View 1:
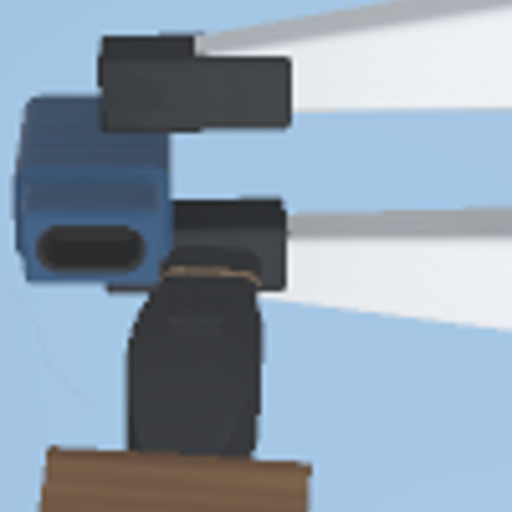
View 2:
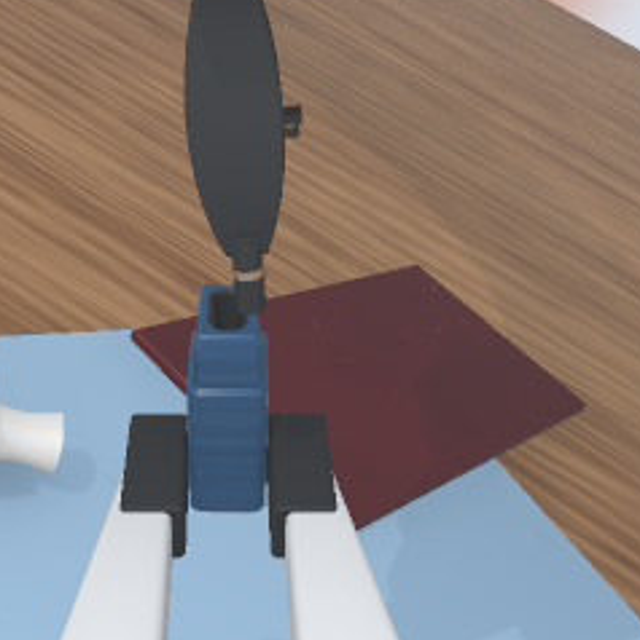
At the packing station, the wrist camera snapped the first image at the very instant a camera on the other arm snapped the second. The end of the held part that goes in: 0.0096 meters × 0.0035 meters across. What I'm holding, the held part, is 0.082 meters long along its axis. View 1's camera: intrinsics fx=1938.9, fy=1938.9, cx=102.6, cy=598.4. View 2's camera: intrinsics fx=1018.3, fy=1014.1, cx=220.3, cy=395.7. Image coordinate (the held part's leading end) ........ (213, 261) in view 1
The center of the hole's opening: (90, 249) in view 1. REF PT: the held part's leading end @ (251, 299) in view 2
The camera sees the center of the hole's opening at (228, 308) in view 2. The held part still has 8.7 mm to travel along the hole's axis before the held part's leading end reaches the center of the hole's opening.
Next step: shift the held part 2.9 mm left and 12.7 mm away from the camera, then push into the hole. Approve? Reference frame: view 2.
Not yet. Tilt the held part's tail end 5 degrees right and 6 degrees toward the camera, pivoting on its tip. Then make that move, and push it straight in.
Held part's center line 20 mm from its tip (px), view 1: (196, 372)
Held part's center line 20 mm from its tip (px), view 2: (237, 135)
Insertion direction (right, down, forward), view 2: [0.00, 0.82, 0.58]
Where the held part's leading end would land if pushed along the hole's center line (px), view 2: (250, 359)
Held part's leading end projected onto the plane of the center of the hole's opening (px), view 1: (211, 224)
